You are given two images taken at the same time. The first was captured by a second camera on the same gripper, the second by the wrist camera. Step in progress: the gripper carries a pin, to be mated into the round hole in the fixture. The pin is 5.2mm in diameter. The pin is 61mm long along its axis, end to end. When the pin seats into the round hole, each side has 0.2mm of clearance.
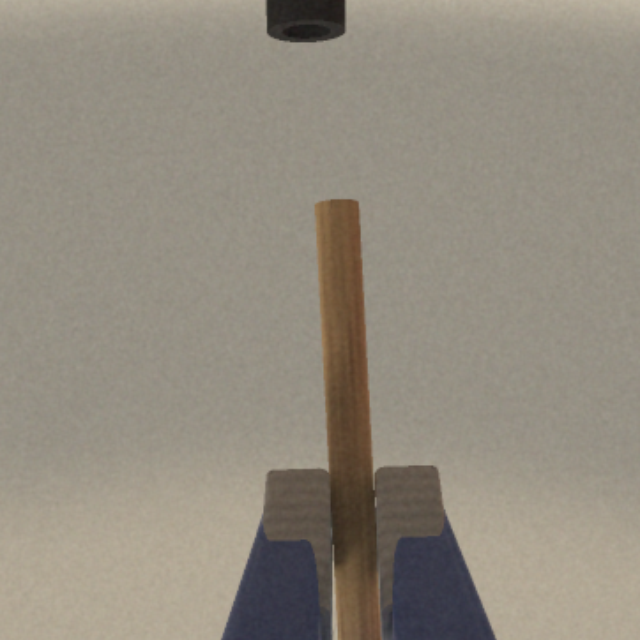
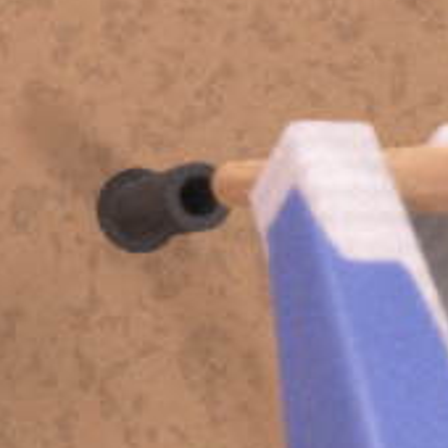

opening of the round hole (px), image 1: (306, 31)
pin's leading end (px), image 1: (336, 203)
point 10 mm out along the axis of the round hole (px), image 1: (309, 118)
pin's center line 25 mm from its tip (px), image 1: (348, 415)
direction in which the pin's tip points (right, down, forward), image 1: [-0.05, -1.00, -0.01]
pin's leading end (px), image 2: (234, 185)
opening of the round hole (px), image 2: (199, 196)
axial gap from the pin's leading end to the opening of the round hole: 20.0 mm
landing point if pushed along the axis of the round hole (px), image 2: (178, 198)
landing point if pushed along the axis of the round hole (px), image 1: (331, 29)
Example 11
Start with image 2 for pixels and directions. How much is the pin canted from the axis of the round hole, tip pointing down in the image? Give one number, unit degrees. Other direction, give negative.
-4.1
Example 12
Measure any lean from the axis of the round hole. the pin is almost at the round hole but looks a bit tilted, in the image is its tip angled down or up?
its tip is angled up.
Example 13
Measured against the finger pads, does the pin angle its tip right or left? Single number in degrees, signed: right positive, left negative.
+1.4
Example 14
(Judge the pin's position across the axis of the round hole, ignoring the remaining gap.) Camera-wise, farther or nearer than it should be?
Nearer
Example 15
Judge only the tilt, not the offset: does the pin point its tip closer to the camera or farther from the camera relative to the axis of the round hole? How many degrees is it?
2.4° farther
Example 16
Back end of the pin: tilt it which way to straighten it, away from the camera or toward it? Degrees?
Away from the camera, 2.4°
